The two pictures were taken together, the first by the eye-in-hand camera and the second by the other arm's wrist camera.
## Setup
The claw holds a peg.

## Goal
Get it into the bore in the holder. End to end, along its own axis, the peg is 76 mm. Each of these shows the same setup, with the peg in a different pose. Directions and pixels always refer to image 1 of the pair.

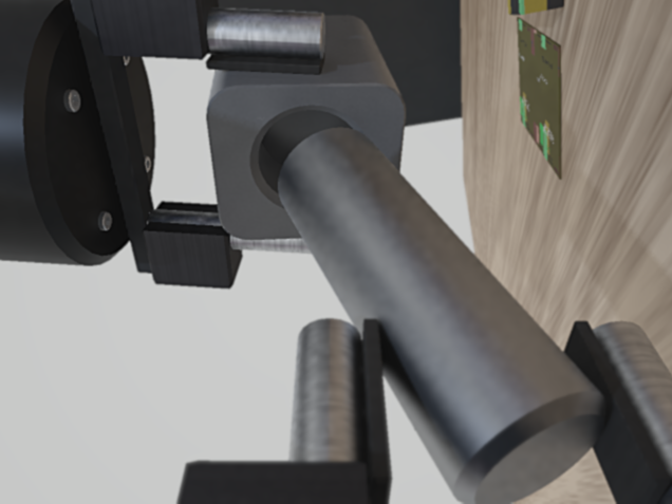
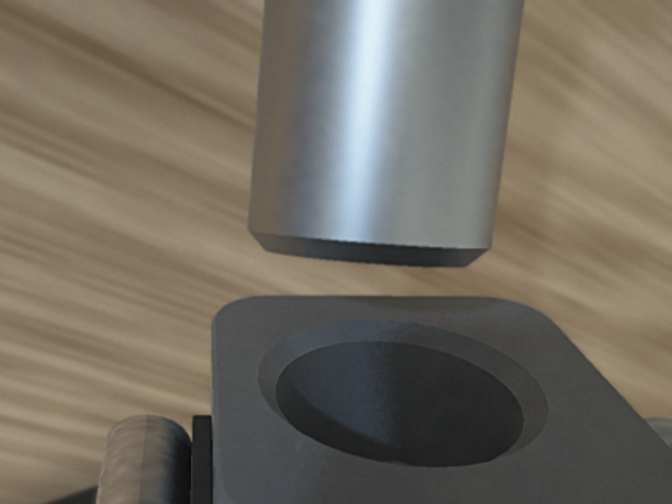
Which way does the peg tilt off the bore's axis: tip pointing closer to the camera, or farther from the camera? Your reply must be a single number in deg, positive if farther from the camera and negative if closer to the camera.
-6
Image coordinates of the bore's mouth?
[311, 162]

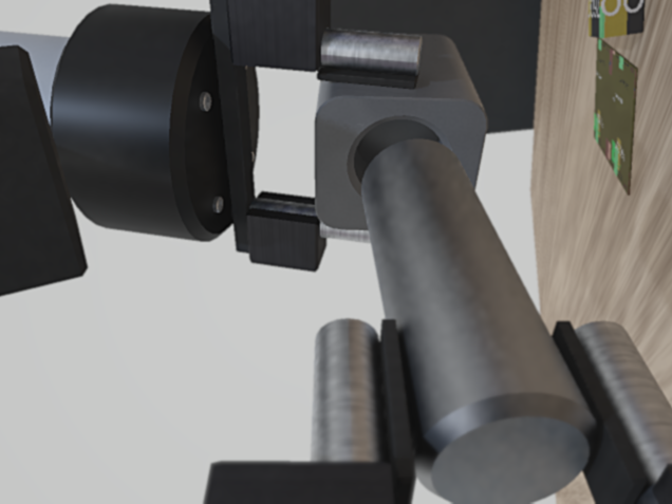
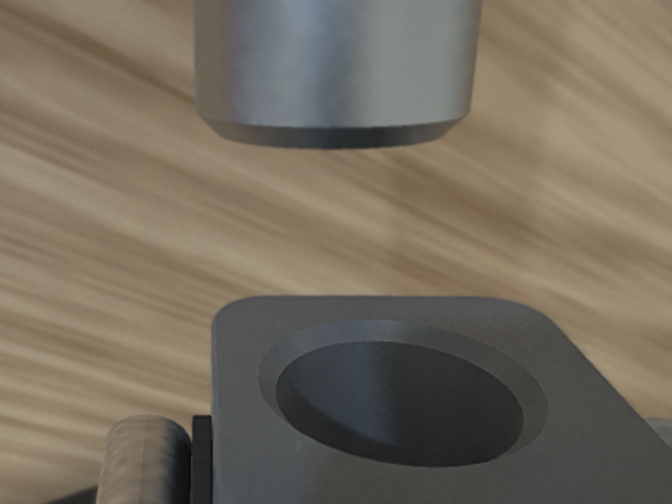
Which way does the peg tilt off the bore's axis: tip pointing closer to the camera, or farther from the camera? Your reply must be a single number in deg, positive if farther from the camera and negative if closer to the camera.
0
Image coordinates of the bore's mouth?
[399, 165]

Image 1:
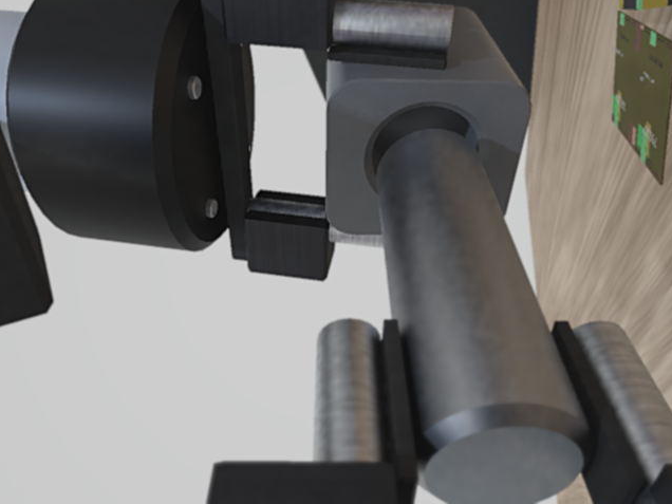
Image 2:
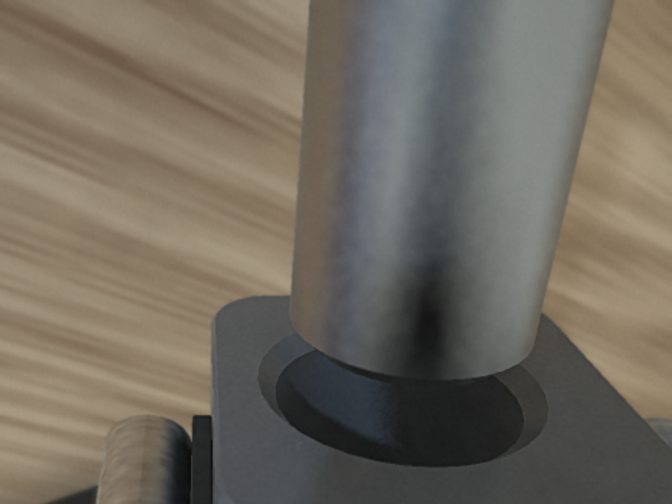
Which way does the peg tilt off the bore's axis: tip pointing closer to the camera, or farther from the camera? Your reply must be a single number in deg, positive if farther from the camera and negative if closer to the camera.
0
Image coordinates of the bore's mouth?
[426, 160]

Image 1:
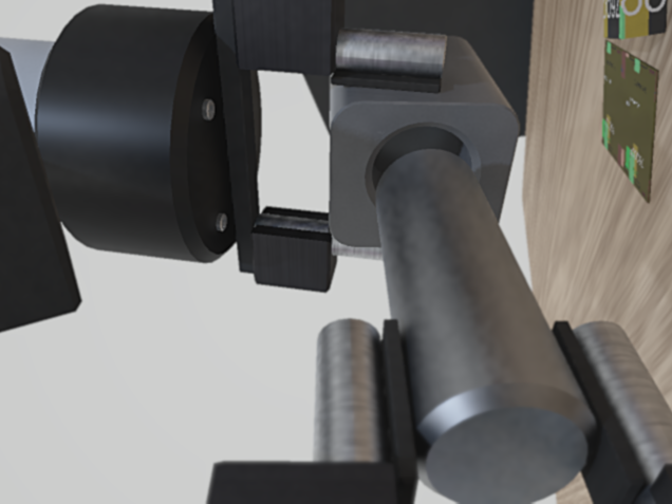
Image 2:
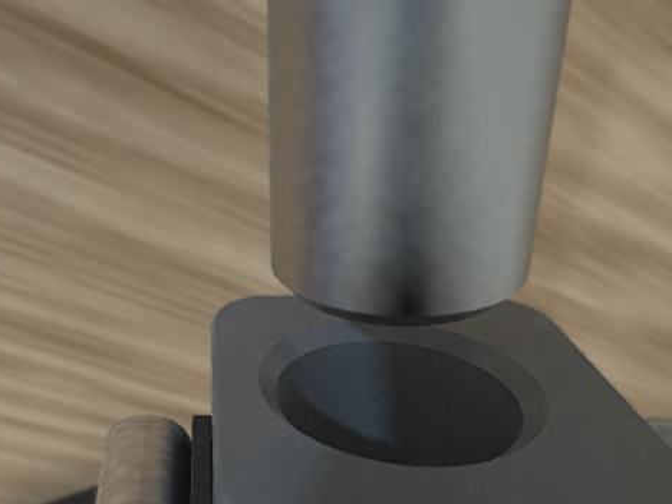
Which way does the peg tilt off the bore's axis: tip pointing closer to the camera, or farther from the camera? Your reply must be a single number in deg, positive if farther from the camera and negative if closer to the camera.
3
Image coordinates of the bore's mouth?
[422, 176]
